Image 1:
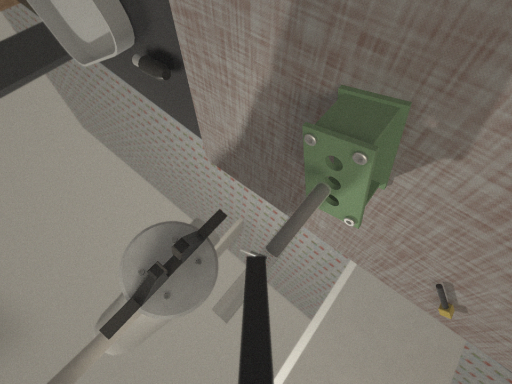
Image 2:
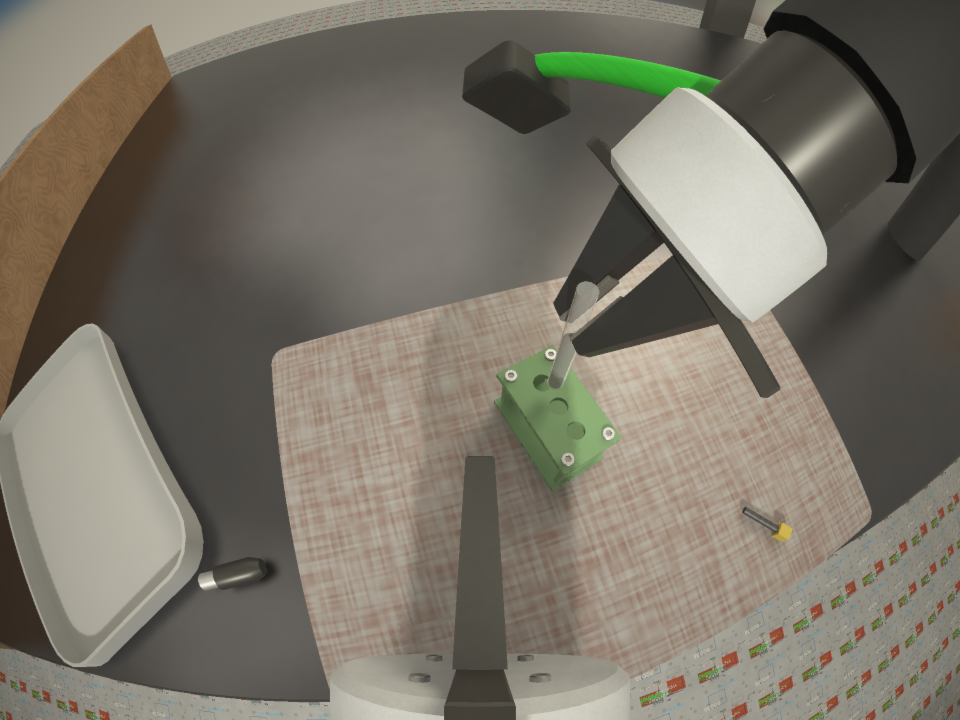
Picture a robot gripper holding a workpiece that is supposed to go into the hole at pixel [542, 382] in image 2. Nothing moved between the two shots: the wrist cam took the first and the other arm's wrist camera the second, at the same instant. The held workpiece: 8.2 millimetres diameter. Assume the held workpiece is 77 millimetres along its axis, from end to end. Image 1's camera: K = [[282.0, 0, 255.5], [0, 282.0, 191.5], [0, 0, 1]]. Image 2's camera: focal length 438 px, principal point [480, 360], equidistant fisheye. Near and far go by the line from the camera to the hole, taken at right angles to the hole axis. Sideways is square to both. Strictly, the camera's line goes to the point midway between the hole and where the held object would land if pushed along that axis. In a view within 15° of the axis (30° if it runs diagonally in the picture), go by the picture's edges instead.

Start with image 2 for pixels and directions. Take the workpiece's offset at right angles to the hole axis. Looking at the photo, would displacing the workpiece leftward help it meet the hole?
Yes
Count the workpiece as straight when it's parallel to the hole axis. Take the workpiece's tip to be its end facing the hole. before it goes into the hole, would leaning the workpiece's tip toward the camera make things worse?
no
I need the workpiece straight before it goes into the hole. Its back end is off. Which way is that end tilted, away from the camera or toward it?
Toward the camera.
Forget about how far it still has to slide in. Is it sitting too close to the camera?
Yes
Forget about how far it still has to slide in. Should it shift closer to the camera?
No
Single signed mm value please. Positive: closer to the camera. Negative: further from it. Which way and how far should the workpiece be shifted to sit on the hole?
-4
